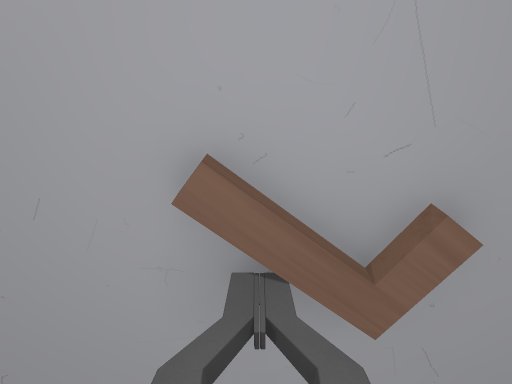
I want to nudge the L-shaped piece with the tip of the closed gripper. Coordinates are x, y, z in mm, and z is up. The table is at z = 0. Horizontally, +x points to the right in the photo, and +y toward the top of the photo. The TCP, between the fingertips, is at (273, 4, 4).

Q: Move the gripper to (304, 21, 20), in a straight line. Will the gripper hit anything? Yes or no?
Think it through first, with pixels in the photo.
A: Path of the gripper's tip: (259, 281) to (346, 266)
Height above the table: 4 mm to 20 mm
After 1 mm, a finger hits the L-shaped piece at (294, 284).
Answer: Yes
